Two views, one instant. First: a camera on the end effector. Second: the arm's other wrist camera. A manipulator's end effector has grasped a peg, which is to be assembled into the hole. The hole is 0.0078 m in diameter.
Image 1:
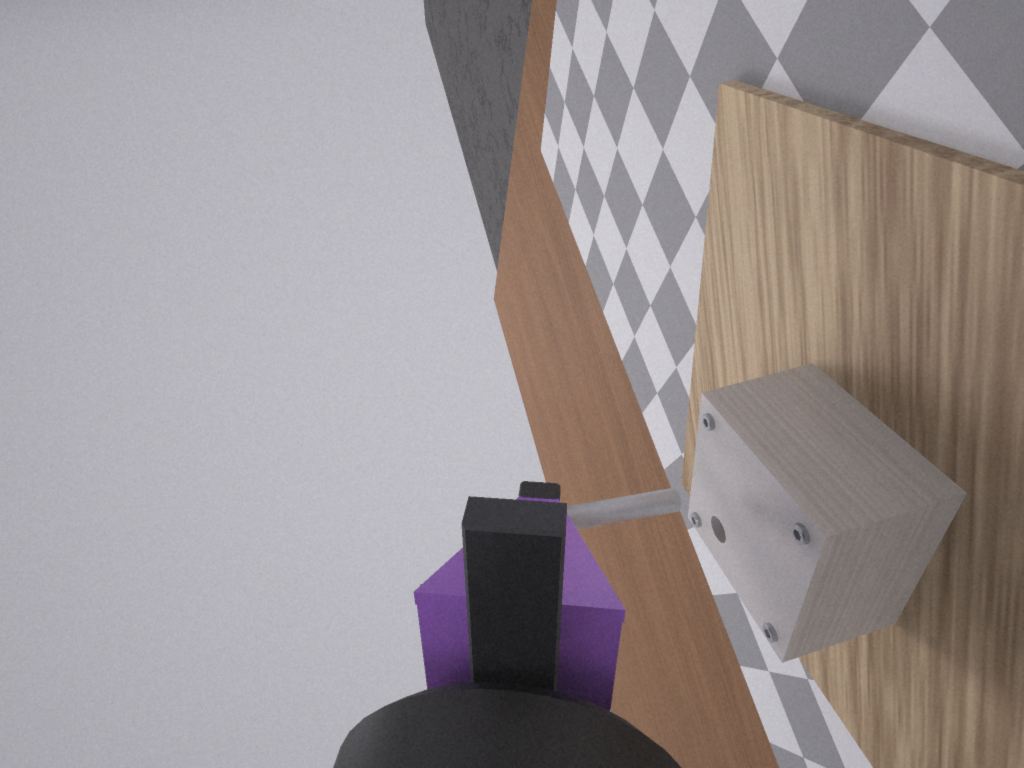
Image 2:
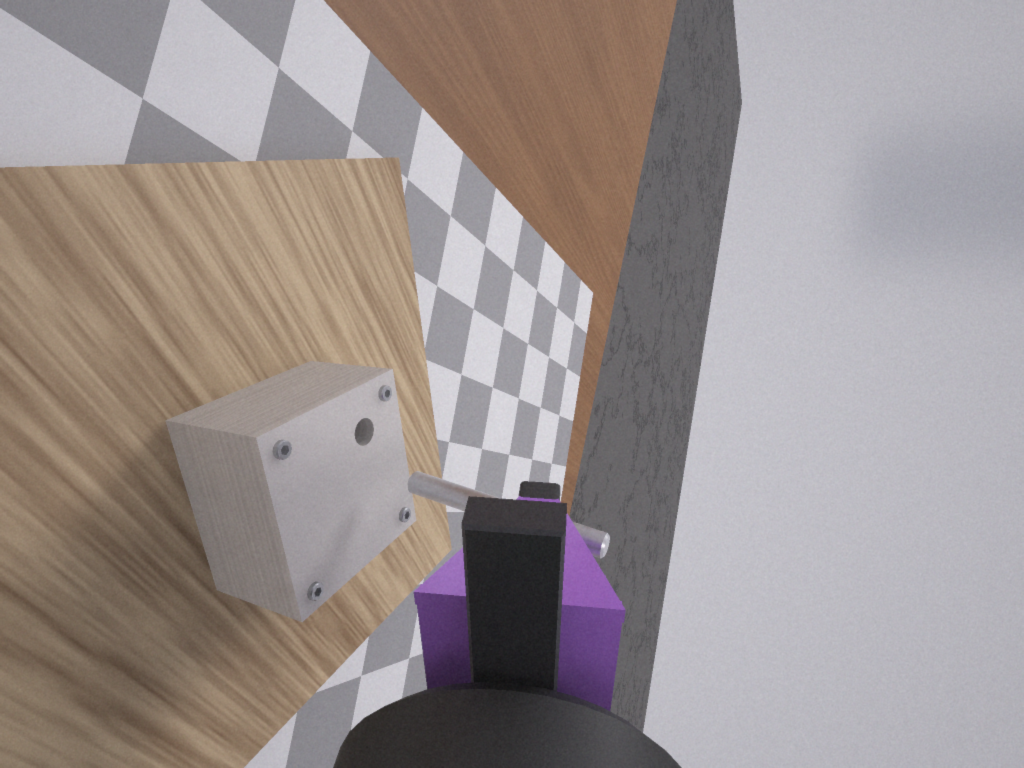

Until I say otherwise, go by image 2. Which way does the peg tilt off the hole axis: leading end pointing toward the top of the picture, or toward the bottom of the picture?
up

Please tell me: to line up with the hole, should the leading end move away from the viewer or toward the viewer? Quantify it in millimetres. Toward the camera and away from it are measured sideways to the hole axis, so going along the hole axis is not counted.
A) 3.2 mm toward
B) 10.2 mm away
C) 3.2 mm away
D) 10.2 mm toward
D

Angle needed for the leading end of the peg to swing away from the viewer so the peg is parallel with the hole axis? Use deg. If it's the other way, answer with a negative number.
5.3

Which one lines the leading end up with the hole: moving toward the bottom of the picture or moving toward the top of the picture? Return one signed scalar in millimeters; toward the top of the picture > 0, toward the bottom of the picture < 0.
11.0

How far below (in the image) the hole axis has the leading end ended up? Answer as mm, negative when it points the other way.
11.0

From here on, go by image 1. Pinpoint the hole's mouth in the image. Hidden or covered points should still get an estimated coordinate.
(718, 529)

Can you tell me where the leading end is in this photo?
(677, 499)

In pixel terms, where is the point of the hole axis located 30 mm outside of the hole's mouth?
(618, 559)

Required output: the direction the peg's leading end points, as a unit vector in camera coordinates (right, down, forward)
[0.97, -0.12, 0.20]

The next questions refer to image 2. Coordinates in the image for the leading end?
(412, 481)

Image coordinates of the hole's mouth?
(364, 431)

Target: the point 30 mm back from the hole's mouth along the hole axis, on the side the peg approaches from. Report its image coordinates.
(456, 446)

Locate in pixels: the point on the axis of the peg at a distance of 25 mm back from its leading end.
(491, 507)

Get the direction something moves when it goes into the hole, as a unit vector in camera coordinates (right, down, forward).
[-0.89, -0.09, 0.45]

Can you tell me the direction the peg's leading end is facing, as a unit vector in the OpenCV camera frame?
[-0.90, -0.22, 0.39]

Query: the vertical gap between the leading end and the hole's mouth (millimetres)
12.0

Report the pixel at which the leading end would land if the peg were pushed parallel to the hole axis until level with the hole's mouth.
(379, 474)

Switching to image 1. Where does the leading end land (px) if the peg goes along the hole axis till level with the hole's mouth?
(718, 487)
